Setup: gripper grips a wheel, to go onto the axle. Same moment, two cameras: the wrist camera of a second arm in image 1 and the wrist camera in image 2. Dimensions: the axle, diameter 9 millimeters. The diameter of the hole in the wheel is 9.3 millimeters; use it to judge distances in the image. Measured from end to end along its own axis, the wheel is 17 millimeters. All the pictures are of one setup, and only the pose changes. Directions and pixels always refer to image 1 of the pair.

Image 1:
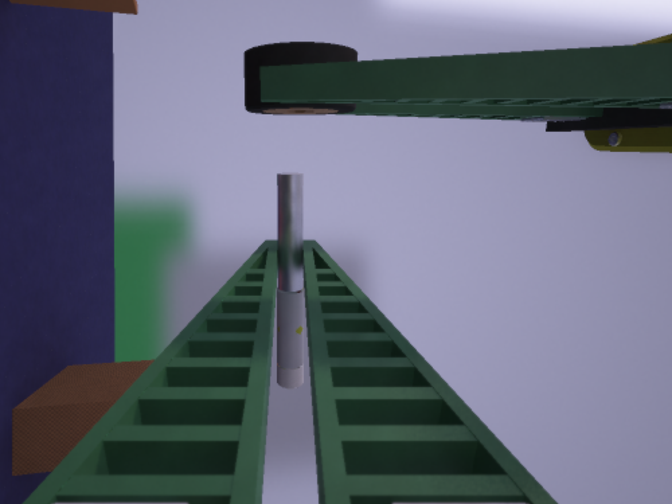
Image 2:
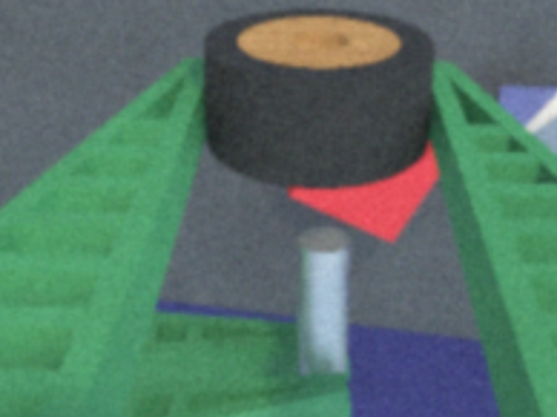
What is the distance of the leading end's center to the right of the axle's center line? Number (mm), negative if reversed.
3

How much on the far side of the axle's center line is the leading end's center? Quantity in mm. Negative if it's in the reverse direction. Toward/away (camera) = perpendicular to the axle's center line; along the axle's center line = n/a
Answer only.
-1

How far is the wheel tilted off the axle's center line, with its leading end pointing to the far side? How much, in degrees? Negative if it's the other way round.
0

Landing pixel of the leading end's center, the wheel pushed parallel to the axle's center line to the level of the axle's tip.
(299, 174)

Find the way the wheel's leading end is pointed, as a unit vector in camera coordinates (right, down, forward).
[0.00, 0.97, 0.23]

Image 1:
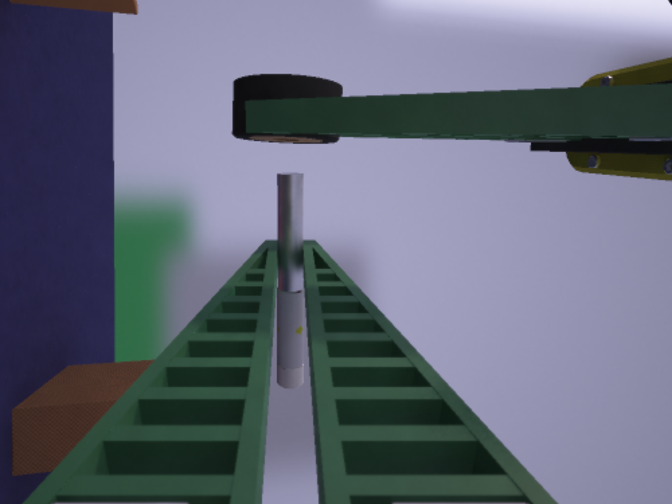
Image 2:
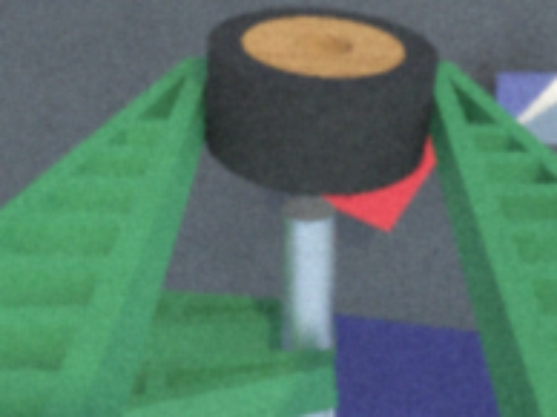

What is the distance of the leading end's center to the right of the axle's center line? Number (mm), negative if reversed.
-1

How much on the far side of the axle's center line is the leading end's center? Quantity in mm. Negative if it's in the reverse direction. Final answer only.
1

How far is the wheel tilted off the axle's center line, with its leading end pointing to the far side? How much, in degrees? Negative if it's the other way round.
-4

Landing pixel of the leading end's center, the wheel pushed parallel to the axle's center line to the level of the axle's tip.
(285, 173)

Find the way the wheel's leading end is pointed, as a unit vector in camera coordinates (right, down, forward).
[-0.05, 0.98, 0.17]

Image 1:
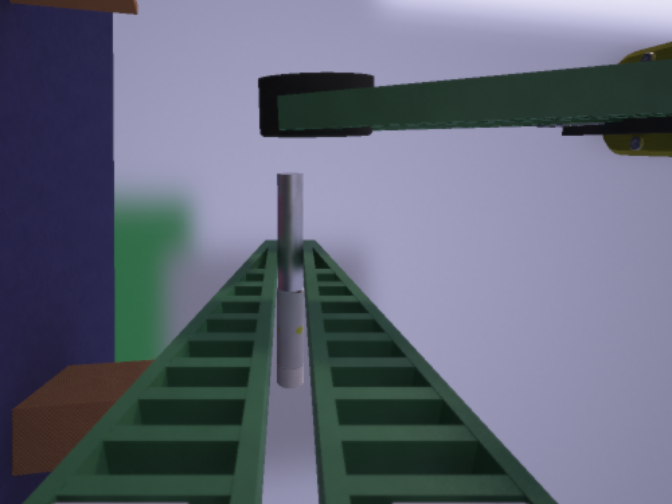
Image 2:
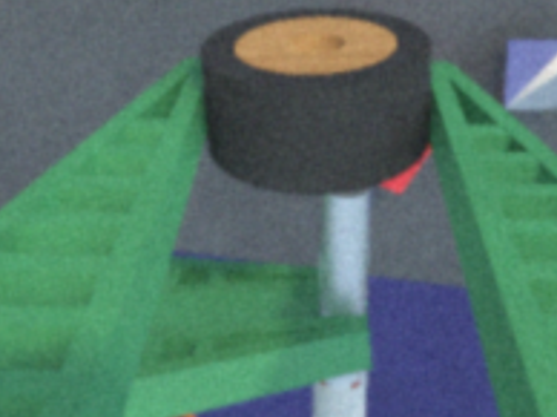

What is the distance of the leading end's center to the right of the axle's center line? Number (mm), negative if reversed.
8

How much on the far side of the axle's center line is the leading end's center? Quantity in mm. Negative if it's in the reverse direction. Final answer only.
-5

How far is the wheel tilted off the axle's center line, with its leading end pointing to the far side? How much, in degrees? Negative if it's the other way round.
3

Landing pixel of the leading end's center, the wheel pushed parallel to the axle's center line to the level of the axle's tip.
(315, 174)

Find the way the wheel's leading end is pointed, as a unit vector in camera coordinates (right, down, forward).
[0.01, 0.96, 0.28]
